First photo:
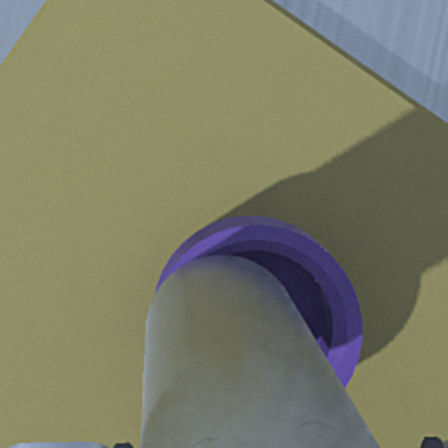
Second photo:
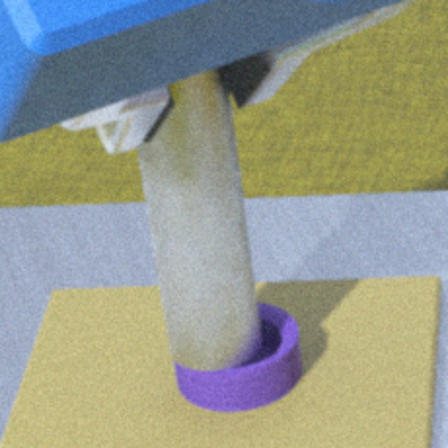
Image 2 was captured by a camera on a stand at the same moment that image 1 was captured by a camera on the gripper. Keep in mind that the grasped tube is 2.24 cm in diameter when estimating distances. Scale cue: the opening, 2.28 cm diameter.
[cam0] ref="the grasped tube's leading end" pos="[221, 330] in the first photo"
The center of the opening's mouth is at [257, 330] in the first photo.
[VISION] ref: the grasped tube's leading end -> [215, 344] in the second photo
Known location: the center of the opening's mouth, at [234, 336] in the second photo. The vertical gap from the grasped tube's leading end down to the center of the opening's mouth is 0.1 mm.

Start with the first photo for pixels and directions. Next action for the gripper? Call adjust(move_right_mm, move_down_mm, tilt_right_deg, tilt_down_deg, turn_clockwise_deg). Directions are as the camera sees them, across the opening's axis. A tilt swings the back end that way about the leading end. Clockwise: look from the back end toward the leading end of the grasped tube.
adjust(5.2, -0.1, 0, 0, 0)
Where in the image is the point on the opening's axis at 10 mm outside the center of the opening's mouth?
[263, 346]
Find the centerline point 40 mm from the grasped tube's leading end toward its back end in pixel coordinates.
[242, 413]
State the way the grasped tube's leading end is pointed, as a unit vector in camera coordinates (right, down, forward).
[0.01, 0.01, 1.00]
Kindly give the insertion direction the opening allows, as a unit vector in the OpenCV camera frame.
[0.01, 0.01, 1.00]
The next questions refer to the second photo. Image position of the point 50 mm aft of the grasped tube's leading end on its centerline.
[189, 164]
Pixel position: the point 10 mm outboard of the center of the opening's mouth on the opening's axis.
[229, 302]
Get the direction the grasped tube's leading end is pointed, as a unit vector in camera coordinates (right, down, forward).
[0.07, 0.85, 0.52]
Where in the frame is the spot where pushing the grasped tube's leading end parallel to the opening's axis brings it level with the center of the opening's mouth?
[215, 344]
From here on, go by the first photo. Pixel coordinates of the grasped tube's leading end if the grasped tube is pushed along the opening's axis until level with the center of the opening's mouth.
[221, 330]
